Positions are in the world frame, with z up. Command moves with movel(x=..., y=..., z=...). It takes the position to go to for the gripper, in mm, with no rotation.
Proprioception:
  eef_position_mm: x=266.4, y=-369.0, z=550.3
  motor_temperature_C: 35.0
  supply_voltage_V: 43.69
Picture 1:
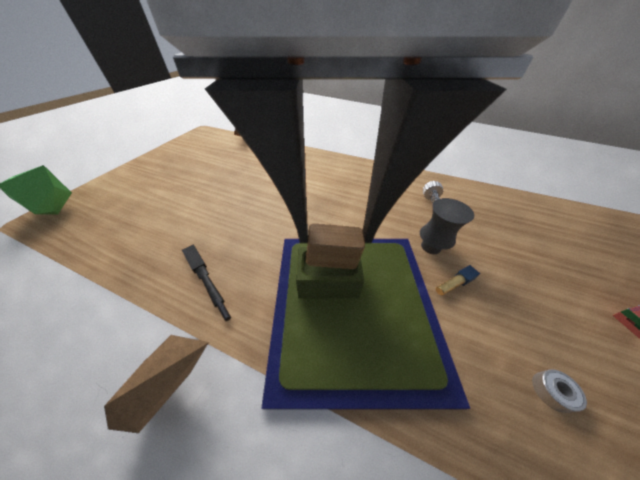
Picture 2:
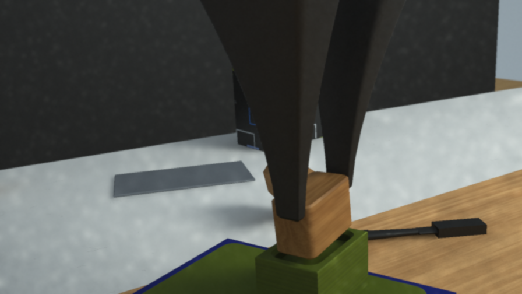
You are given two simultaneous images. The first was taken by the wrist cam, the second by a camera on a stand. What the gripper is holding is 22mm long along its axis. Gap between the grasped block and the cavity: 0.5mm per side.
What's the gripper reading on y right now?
-369.0
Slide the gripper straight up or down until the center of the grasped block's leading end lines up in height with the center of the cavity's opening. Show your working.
Now at x=266.4, y=-369.0, z=550.3
Move by x=0.0, y=0.0, z=-3.4
x: 266.4 + 0.0 = 266.4
y: -369.0 + 0.0 = -369.0
z: 550.3 - 3.4 = 546.9
=> movel(x=266.4, y=-369.0, z=546.9)
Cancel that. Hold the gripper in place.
movel(x=266.4, y=-369.0, z=550.3)
